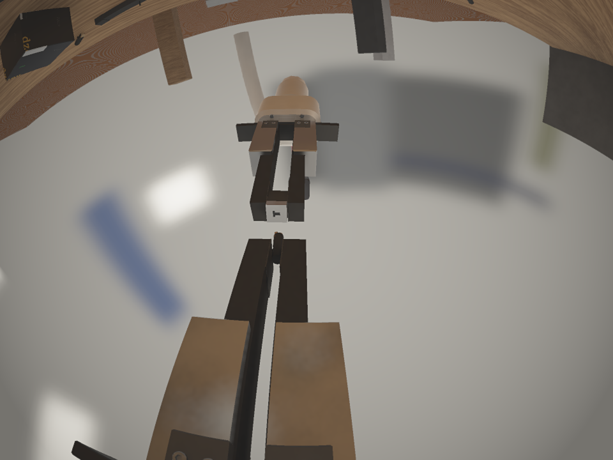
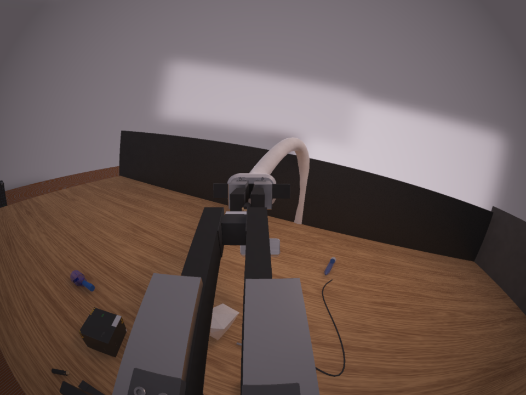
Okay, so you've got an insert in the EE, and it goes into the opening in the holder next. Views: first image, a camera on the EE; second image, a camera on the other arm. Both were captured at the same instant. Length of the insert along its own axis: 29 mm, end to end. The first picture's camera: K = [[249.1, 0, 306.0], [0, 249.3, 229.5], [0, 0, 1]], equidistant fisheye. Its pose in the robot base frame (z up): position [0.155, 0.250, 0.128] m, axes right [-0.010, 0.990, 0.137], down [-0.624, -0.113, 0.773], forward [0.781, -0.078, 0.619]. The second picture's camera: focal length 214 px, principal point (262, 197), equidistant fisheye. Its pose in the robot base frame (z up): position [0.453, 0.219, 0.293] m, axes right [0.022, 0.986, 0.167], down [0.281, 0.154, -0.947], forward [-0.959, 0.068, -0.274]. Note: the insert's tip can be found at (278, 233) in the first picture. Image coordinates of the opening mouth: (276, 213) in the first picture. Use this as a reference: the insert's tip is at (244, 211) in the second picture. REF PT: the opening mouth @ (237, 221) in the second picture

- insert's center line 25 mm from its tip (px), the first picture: (277, 255)
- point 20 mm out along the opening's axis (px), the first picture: (273, 229)
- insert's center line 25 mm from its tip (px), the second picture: (247, 206)
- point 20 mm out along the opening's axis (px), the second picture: (239, 213)
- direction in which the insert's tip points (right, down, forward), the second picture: [-0.02, 0.14, -0.99]
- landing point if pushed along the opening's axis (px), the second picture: (242, 222)
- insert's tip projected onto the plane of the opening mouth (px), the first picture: (281, 213)
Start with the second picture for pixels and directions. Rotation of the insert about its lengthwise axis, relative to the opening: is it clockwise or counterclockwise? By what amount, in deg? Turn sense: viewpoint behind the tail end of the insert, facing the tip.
Hard to tell from this view: somewhere between 18° clockwise and 18° counterclockwise. I'd look again from closer, or from another side.
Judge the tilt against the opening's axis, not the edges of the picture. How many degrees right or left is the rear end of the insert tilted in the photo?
4° right.
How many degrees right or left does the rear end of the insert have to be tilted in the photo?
4° left.
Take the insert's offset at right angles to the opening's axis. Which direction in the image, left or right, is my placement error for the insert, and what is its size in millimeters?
Right, 4.1 mm
